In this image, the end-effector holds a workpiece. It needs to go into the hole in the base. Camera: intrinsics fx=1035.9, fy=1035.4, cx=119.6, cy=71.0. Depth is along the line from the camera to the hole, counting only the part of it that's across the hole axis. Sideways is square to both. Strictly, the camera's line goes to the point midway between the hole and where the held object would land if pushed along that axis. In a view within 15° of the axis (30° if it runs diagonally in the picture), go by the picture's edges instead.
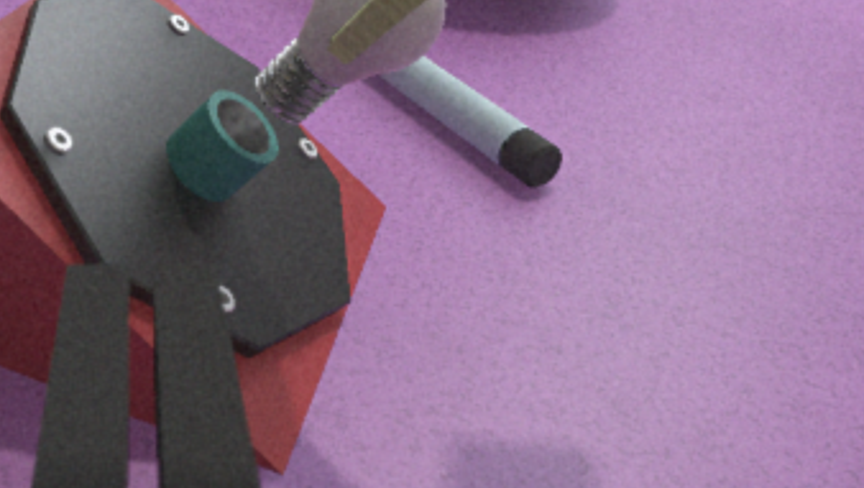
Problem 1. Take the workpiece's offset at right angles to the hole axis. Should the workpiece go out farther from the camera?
No

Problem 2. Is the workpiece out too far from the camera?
Yes
